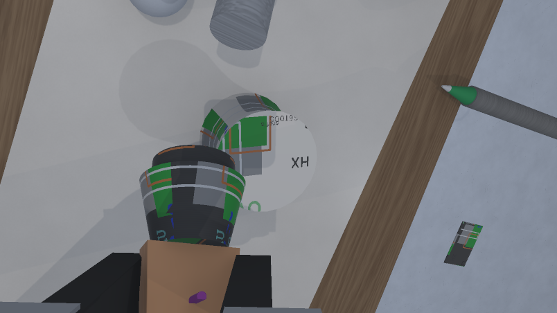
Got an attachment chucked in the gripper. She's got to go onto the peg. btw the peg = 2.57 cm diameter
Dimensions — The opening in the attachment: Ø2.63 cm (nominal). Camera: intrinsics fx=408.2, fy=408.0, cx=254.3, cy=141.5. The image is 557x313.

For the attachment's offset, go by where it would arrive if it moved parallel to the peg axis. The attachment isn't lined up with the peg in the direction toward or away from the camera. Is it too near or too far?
Too far

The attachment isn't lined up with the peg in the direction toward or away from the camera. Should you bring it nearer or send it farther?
Nearer

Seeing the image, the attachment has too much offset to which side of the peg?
The left

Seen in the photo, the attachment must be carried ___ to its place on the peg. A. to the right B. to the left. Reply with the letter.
A

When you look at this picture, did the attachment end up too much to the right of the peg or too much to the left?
left

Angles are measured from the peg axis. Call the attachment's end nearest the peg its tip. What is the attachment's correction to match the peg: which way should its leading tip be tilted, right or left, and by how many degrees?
Right, 11 degrees

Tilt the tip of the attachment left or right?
Right

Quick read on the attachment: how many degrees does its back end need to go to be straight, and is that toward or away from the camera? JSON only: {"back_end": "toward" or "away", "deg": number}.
{"back_end": "away", "deg": 10}

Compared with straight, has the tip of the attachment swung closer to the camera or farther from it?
farther
